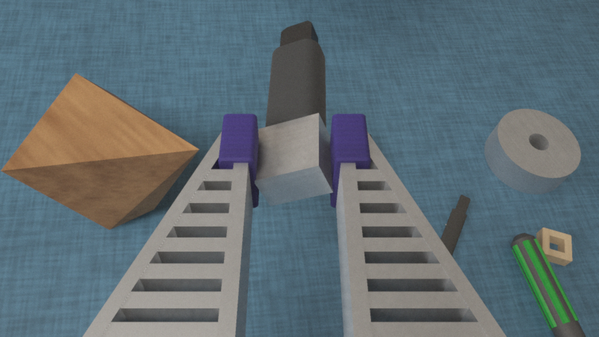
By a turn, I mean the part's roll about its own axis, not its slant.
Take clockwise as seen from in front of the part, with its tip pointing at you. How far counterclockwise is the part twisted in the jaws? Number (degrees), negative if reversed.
-21

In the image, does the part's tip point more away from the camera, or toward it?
away

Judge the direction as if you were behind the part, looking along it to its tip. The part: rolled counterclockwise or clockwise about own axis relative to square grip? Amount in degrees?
21° counterclockwise
